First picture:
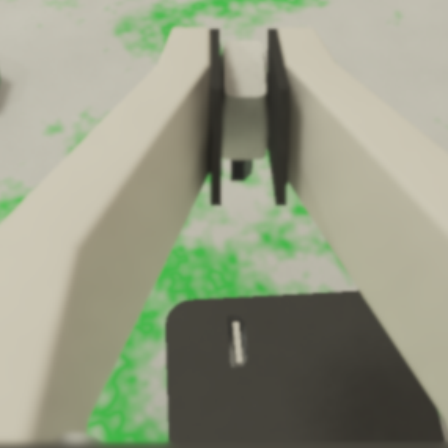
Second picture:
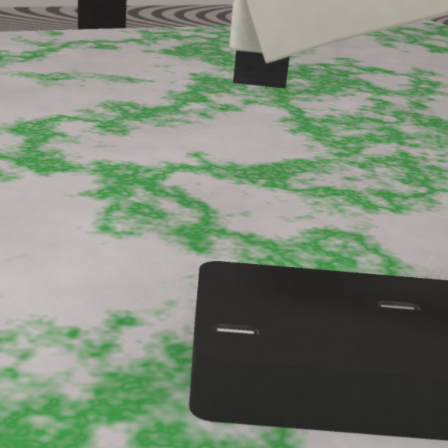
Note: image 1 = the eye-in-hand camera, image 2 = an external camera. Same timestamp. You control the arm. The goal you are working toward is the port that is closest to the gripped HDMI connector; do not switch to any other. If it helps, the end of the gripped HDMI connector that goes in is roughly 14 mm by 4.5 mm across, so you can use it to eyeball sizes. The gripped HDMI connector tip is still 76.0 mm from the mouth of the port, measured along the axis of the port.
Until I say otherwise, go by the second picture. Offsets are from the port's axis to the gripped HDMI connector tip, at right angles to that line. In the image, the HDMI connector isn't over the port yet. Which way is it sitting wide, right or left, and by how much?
Left, 1 mm
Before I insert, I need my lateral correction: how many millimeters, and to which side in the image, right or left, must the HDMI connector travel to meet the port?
1 mm, right
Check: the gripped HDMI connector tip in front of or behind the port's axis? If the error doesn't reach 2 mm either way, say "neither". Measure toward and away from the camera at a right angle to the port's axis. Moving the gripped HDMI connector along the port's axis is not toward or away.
neither
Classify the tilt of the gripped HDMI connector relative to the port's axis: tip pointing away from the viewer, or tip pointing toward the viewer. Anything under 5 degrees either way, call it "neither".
neither
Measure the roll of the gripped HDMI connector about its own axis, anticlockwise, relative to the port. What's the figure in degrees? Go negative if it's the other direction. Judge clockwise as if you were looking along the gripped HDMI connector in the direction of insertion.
-3
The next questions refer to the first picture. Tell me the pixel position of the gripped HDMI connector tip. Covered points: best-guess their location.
[240, 154]
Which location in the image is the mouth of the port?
[237, 340]
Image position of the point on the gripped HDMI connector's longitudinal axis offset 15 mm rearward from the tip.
[242, 106]
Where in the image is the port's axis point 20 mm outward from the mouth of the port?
[239, 300]
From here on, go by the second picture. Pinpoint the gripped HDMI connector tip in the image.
[259, 84]
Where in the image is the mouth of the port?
[235, 328]
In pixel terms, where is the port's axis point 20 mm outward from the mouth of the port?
[242, 270]
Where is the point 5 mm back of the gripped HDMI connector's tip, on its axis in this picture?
[261, 65]
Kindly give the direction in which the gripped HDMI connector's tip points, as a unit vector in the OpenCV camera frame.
[-0.08, 0.88, 0.47]
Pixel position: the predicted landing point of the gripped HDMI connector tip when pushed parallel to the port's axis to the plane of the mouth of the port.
[231, 330]
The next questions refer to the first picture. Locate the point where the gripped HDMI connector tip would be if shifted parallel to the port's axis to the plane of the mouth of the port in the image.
[232, 335]
